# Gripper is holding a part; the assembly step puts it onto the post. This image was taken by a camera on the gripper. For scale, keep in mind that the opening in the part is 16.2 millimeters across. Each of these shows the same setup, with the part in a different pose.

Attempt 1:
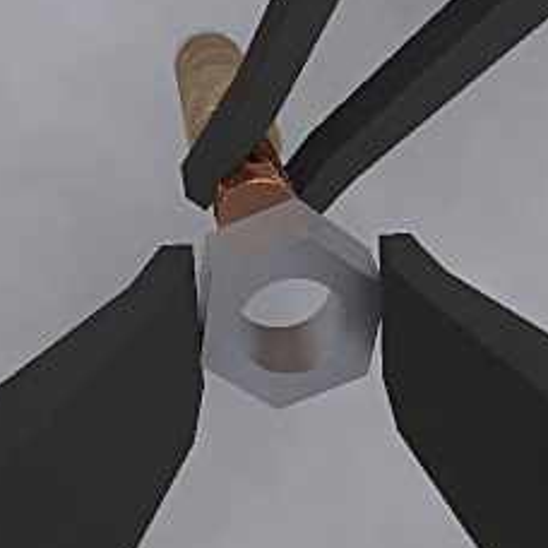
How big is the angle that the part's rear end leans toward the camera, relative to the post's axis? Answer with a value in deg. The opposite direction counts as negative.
-7
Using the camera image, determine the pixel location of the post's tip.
x=260, y=220
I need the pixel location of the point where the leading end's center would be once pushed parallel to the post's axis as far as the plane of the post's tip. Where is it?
x=260, y=220
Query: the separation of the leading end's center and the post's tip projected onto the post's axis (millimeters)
30.8 mm

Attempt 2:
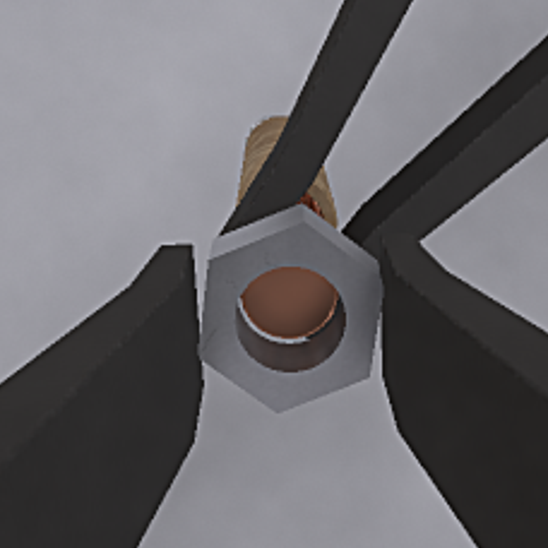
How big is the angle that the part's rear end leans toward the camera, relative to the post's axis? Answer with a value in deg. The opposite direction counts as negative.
0
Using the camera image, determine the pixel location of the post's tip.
x=289, y=293
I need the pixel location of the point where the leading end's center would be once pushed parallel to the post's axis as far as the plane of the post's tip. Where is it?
x=289, y=294
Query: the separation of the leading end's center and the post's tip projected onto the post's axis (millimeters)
0.2 mm

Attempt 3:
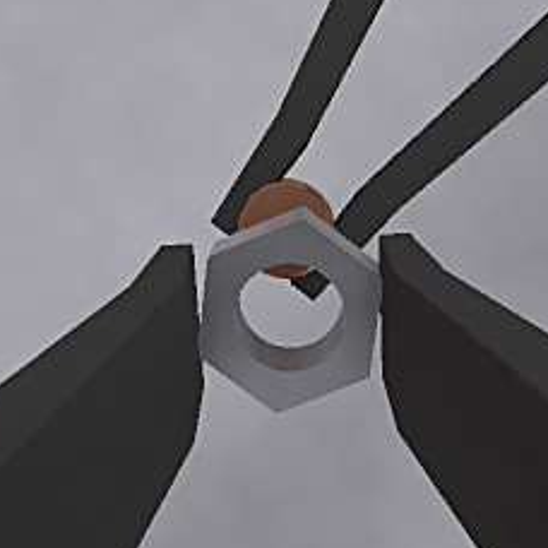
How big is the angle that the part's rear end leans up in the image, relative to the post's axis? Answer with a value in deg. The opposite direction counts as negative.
-9
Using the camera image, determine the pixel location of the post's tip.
x=286, y=230
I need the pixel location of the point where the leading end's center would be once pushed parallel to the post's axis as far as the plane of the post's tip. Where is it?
x=290, y=296
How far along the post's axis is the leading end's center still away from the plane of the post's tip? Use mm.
Unclear from nearly end-on: roughly 0 to 15 mm. A look from the side would settle it.
